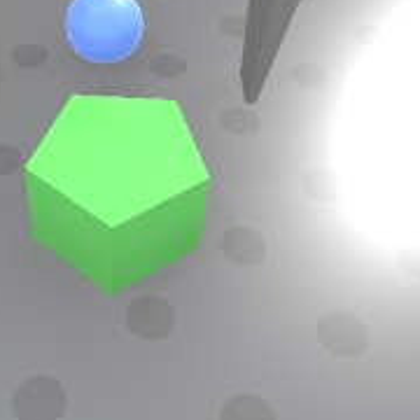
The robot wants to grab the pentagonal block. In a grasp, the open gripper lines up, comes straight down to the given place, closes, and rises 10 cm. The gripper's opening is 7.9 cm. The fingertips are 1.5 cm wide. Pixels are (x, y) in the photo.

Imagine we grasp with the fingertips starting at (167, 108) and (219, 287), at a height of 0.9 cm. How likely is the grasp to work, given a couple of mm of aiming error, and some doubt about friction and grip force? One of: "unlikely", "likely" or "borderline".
likely
